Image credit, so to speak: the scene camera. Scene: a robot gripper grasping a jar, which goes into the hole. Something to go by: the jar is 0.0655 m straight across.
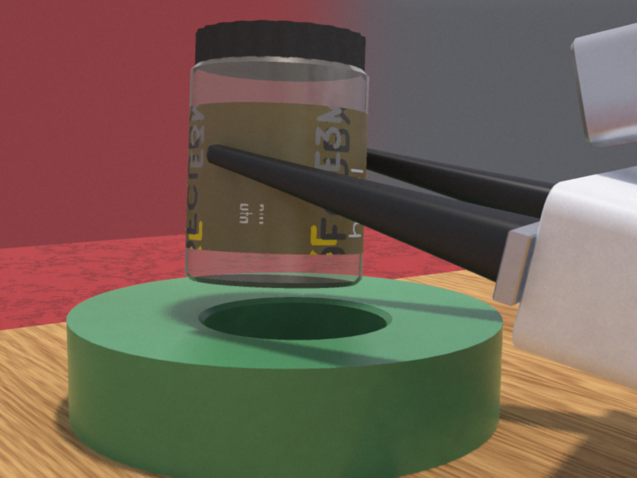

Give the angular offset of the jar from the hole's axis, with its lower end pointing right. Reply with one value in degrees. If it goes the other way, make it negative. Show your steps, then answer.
Lower end at [273, 280]
50 mm back along its center line: [277, 145]
If it were straight, that would be at [274, 145]
The difference has a component of 3.4 px right
At about 2.74 px/mm, that's 3.4 / 2.74 = 1.2 mm
Its top leans asin(1.2 / 50) = 1° that way, so its lower end points left
Final answer: -1
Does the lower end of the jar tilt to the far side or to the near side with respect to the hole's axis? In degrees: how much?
near side, 6 deg
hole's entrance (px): [295, 316]
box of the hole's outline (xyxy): [203, 298, 386, 338]
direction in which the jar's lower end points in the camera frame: [-0.03, 1.00, 0.03]
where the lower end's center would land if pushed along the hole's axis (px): [273, 315]
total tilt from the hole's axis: 6 deg
